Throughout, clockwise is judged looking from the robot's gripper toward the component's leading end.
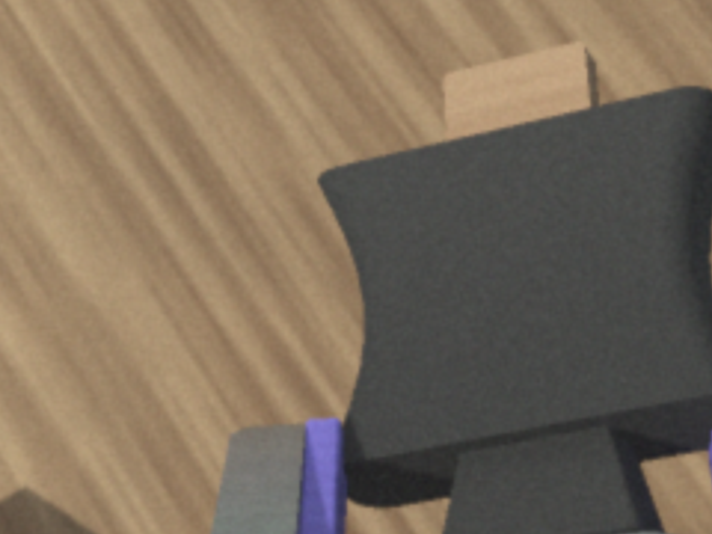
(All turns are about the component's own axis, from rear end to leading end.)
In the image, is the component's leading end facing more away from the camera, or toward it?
away
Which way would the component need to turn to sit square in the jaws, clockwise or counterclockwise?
clockwise
